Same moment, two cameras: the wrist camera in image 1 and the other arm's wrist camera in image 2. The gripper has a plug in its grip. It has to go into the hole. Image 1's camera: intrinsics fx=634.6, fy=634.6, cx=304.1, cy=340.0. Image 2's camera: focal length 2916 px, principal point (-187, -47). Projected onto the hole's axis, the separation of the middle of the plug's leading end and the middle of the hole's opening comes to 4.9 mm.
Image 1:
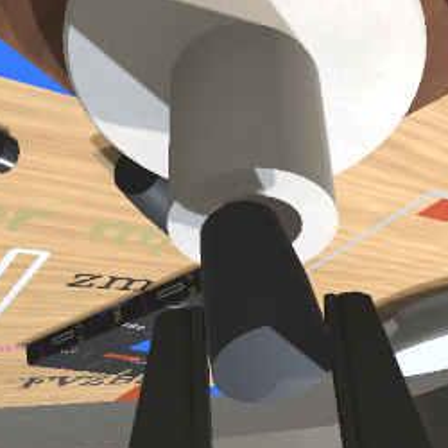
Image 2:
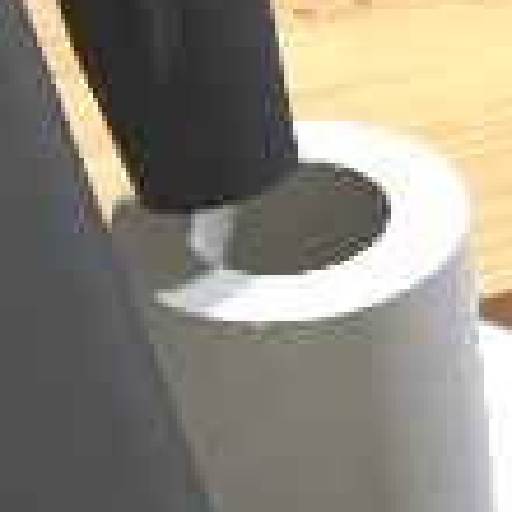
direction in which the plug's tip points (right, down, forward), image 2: [0.31, 0.92, 0.24]
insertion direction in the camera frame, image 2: [0.18, 0.87, 0.46]
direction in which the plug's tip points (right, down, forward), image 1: [-0.23, -0.75, 0.62]
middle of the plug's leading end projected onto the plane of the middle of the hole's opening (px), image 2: (225, 226)

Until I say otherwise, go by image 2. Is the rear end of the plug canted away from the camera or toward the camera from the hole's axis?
away

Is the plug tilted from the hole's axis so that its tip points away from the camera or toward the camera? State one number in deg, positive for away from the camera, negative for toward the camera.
-12
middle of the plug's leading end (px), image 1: (241, 234)
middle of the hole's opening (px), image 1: (253, 227)

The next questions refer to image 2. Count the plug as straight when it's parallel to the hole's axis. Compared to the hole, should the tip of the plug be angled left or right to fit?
Left.
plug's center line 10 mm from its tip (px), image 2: (185, 68)
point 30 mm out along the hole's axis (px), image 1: (262, 381)

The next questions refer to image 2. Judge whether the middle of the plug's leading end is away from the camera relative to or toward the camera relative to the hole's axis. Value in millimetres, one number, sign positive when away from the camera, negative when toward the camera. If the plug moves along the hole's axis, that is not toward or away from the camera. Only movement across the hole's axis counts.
-0.5
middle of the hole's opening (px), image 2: (286, 216)
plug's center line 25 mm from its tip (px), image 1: (270, 347)
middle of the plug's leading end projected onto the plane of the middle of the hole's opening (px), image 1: (240, 211)
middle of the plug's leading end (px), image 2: (218, 177)
